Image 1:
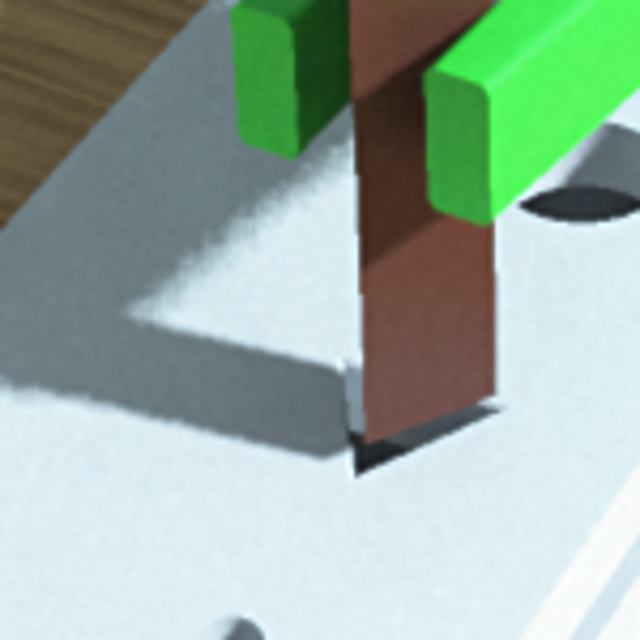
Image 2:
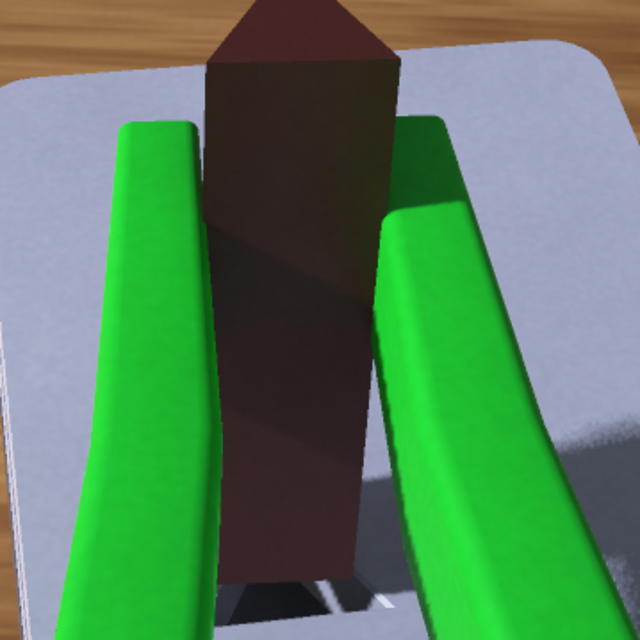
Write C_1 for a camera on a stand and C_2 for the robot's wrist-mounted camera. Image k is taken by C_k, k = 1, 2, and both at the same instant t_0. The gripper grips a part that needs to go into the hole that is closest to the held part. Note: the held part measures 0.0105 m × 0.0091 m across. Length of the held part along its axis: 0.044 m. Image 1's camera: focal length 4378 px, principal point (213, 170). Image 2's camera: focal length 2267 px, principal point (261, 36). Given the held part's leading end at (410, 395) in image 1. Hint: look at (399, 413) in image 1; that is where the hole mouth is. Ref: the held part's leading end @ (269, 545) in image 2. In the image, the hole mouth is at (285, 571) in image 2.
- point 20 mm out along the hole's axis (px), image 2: (298, 365)
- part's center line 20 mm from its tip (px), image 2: (281, 335)
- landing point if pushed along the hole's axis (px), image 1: (410, 421)
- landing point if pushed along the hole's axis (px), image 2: (268, 567)
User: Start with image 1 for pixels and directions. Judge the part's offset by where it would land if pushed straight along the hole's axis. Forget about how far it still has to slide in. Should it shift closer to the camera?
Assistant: No
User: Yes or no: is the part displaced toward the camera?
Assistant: Yes
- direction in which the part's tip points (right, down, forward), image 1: [0.05, 0.80, 0.60]
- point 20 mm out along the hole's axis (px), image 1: (392, 184)
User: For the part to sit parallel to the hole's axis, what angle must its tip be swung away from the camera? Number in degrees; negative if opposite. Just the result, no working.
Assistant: 0.0
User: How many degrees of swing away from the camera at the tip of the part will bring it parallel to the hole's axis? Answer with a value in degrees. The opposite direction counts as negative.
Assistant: 0.0
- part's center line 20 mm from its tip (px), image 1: (403, 164)
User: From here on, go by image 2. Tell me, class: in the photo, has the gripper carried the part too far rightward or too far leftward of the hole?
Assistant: It has carried it too far leftward.
